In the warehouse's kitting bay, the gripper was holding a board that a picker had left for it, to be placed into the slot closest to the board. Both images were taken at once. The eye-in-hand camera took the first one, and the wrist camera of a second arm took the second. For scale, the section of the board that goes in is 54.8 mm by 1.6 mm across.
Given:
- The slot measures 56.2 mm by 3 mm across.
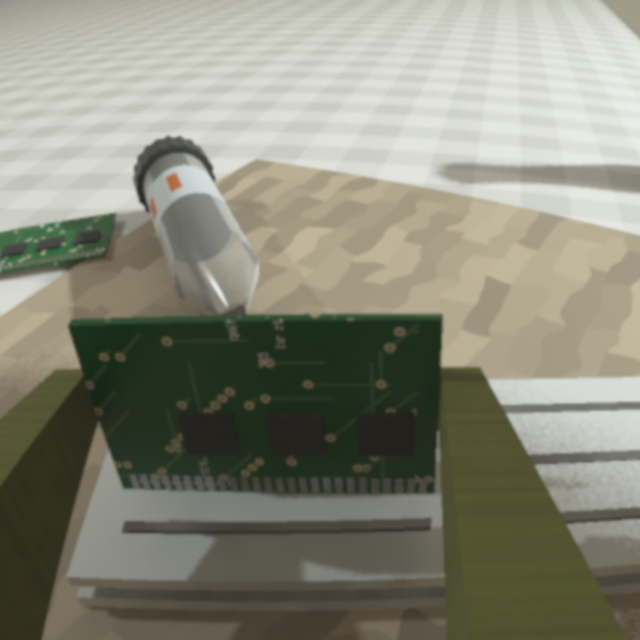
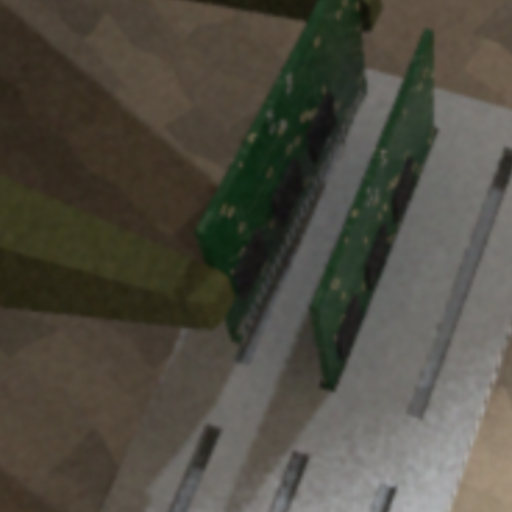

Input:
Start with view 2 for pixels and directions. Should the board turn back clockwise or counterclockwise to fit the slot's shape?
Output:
counterclockwise
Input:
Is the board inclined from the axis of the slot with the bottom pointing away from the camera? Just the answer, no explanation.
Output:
no
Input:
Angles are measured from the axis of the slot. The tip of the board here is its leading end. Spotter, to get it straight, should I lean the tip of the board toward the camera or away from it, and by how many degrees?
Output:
Away from the camera, 1.5°
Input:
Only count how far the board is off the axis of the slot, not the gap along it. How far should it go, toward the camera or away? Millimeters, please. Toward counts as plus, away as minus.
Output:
-2 mm
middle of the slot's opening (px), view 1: (273, 527)
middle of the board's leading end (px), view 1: (273, 490)
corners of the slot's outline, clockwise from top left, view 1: (124, 520), (431, 517), (433, 530), (121, 533)
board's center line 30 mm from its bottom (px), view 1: (250, 347)
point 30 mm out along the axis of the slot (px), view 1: (253, 394)
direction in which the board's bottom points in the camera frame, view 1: [0.00, 0.77, 0.64]
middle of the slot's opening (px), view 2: (298, 227)
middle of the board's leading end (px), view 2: (302, 211)
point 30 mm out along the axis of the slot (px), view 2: (281, 132)
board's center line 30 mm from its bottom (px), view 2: (281, 107)
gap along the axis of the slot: 8 mm
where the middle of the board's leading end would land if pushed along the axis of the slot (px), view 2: (306, 234)
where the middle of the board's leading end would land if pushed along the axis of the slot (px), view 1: (278, 520)
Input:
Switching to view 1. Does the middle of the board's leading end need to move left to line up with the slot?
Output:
yes
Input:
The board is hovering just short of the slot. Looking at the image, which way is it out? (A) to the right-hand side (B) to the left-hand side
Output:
A
